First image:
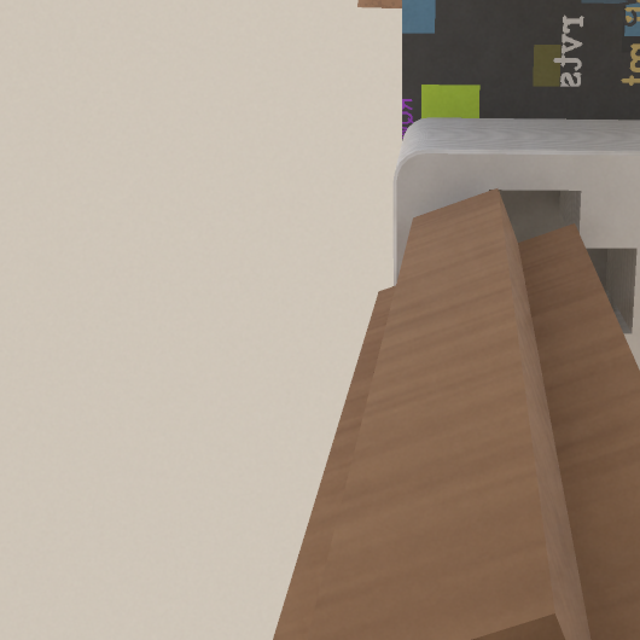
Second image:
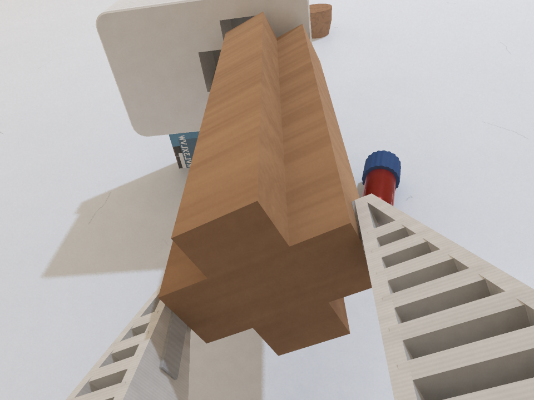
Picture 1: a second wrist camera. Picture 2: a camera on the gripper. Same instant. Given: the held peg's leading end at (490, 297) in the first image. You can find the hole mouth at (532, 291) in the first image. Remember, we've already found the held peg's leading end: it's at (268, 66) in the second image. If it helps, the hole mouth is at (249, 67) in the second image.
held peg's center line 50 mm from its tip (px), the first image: (498, 418)
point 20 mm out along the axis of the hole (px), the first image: (543, 328)
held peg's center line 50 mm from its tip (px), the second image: (268, 123)
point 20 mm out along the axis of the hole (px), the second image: (245, 86)
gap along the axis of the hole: 2.7 mm
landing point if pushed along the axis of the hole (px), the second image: (268, 63)
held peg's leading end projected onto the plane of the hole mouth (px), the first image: (490, 292)

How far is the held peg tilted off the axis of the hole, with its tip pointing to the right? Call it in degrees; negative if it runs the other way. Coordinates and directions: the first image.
1.8

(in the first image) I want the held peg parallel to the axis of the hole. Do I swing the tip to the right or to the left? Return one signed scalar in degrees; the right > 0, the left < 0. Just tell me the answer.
-1.8

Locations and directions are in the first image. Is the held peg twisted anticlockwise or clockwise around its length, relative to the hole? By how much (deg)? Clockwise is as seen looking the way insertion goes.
anticlockwise, 20.8 degrees

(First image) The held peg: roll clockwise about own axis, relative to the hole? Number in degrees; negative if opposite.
-20.8

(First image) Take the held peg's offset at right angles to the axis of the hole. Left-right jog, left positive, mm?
-7.8 mm

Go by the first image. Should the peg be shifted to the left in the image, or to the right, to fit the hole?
It should be shifted to the right.

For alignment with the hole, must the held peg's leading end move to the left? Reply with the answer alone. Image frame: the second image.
yes

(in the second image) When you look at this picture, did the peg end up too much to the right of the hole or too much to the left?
right
